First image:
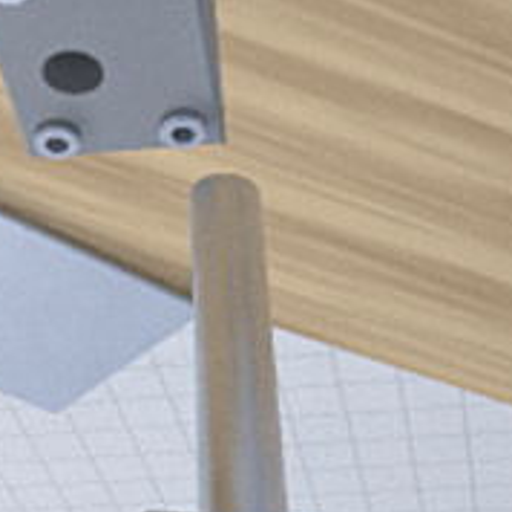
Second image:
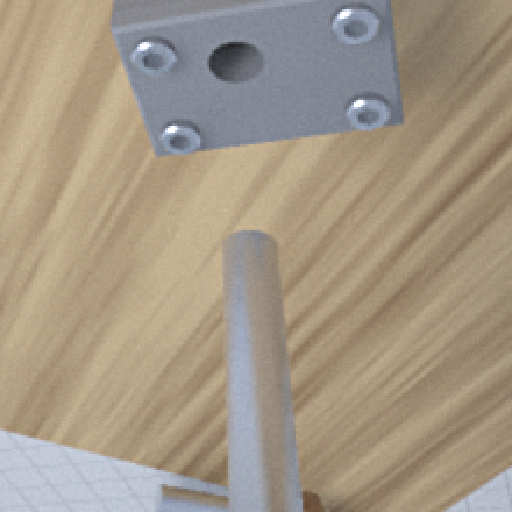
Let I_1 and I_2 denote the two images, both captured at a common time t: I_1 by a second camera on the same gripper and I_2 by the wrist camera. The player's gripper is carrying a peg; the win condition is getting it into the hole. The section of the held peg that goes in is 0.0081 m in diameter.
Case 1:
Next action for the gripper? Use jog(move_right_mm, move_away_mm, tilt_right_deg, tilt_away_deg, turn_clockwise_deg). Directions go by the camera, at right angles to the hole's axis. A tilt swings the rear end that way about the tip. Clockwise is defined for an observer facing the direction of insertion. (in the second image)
jog(-0.2, -19.0, 0, 1, 0)
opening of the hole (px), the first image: (72, 73)
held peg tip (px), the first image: (225, 195)
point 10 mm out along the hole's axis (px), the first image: (68, 131)
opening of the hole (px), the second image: (236, 62)
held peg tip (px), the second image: (250, 248)
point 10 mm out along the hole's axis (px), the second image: (239, 109)
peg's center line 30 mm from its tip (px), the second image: (263, 463)
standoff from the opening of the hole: 19.3 mm
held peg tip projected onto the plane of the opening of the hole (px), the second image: (243, 149)
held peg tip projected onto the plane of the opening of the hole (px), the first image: (215, 72)
